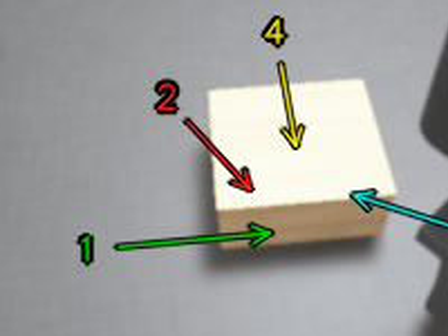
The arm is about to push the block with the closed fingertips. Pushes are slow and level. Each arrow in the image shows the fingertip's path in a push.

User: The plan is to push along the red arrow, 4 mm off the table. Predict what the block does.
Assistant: It slides, and turns counterclockwise by about 20° (seen from above).
